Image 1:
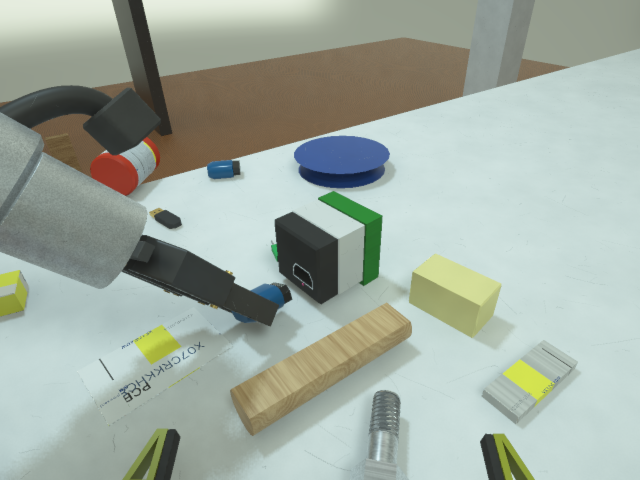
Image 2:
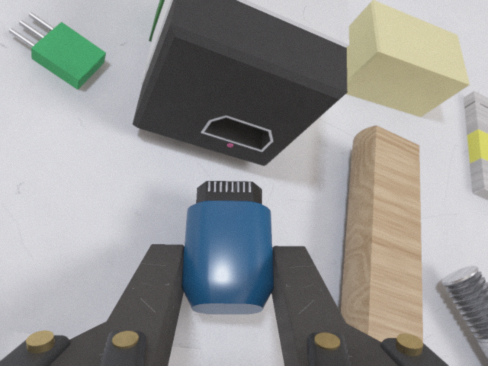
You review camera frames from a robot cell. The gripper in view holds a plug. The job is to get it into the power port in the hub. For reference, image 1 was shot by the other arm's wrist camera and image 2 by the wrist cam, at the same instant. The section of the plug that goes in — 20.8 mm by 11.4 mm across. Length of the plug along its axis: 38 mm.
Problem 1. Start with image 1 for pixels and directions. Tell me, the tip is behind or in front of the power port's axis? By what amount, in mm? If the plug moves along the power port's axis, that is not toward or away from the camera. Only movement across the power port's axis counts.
3 mm behind
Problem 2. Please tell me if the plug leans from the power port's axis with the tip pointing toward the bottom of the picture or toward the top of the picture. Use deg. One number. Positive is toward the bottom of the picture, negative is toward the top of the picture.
1
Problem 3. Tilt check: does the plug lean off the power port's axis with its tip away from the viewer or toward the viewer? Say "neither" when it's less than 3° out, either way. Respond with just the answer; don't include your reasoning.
Away
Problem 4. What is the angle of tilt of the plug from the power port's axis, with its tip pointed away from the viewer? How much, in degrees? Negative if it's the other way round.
6
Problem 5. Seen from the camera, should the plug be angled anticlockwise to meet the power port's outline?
No
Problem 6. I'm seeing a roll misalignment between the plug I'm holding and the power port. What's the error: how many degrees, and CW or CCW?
22° CCW
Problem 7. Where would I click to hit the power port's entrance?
[302, 275]
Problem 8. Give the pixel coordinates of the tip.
[282, 290]
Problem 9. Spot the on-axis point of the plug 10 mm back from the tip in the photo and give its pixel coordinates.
[271, 296]
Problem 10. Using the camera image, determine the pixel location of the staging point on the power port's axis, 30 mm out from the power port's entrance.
[269, 293]
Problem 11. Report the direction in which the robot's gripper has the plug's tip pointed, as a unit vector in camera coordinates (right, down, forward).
[0.71, -0.33, 0.62]
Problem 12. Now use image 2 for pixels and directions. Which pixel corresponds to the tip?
[229, 189]
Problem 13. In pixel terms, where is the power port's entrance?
[240, 133]
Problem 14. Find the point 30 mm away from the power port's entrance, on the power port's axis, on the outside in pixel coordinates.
[230, 216]
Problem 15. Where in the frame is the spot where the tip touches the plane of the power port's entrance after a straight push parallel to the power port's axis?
[235, 138]
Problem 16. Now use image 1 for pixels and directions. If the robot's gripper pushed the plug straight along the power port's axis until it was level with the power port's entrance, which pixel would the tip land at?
[302, 278]
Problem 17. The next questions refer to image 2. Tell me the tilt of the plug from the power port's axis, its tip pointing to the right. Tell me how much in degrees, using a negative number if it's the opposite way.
-5
